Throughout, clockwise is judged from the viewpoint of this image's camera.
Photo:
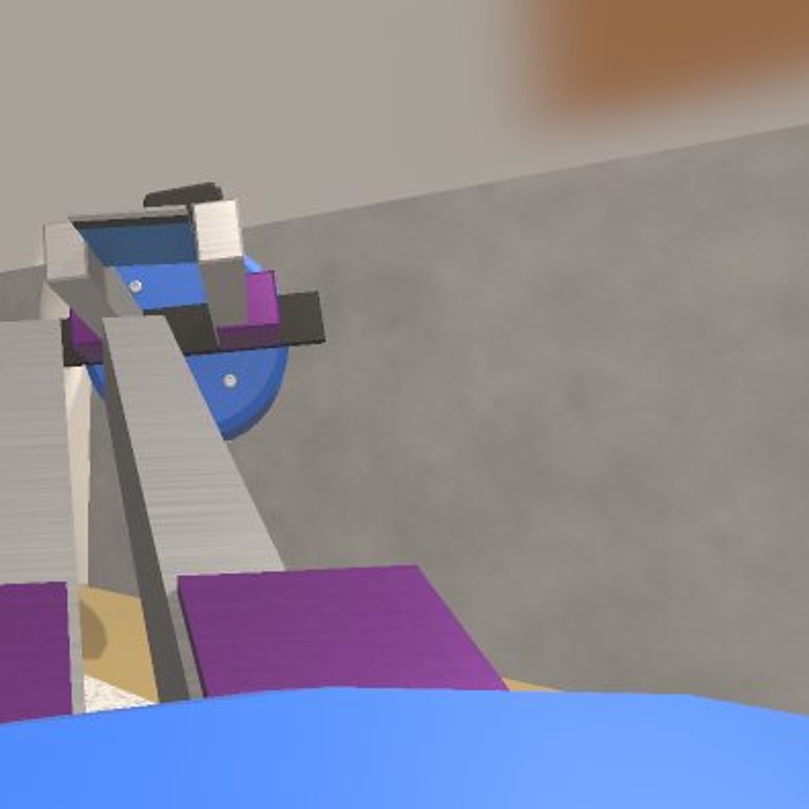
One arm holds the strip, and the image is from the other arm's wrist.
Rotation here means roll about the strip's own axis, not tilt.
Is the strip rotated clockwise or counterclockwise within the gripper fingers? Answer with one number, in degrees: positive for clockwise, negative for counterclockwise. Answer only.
4.6
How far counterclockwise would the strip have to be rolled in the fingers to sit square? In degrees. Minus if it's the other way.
4.6
